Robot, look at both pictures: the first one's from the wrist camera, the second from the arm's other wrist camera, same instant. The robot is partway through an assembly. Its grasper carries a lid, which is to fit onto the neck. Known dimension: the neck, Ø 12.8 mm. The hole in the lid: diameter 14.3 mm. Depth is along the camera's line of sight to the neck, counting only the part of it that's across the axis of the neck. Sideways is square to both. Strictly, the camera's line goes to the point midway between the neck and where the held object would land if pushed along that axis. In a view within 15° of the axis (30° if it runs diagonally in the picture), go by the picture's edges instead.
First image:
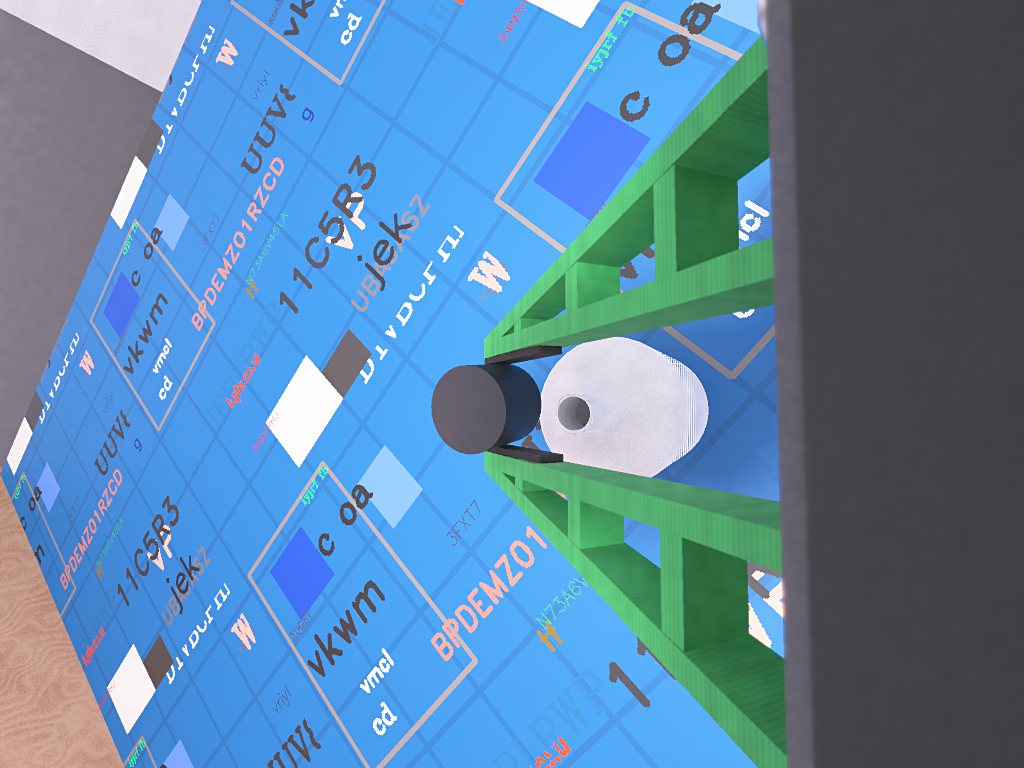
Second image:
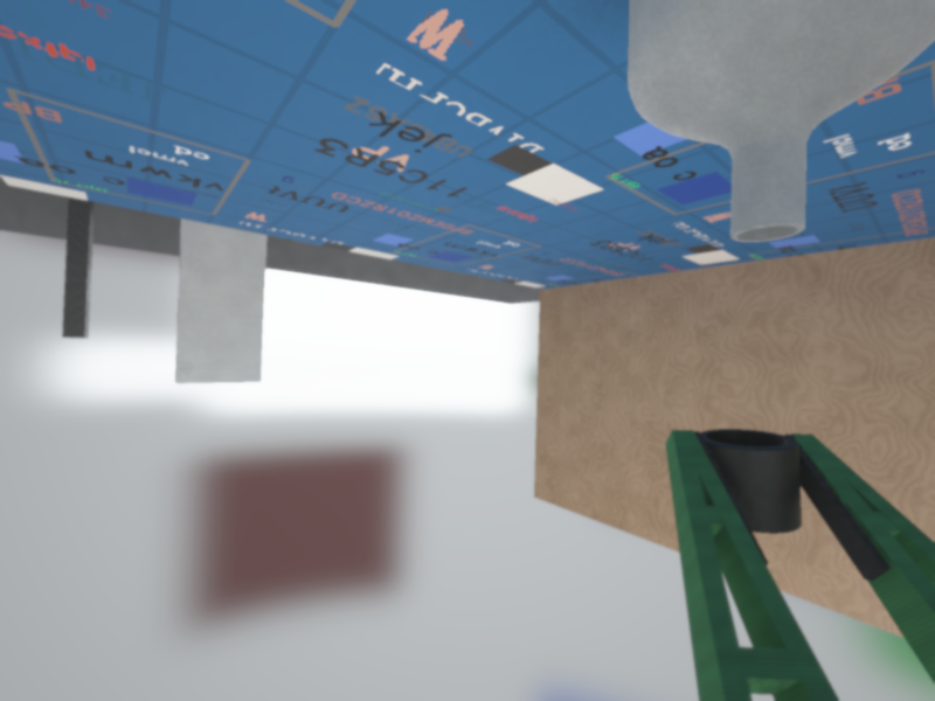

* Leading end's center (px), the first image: (506, 402)
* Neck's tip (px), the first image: (573, 413)
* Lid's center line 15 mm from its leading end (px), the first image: (470, 409)
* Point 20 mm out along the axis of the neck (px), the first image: (548, 414)
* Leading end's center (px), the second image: (744, 437)
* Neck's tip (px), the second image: (766, 233)
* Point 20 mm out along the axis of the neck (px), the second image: (764, 327)
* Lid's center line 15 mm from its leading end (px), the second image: (747, 507)
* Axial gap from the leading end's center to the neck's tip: 4.36 cm
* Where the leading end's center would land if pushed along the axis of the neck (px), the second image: (748, 234)
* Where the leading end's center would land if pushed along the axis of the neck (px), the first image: (571, 402)
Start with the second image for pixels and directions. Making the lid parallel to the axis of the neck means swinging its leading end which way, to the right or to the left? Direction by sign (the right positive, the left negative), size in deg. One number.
+3
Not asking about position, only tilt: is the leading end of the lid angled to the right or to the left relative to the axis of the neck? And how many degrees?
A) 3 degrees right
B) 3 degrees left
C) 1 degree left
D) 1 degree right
B
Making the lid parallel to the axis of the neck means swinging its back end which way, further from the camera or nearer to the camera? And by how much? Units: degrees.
Nearer, 4 degrees
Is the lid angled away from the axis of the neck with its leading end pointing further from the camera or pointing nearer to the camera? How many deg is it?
Nearer, 4 degrees
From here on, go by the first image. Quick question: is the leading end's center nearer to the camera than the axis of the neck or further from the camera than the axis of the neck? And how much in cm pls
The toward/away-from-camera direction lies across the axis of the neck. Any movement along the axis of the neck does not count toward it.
Further, 0.06 cm
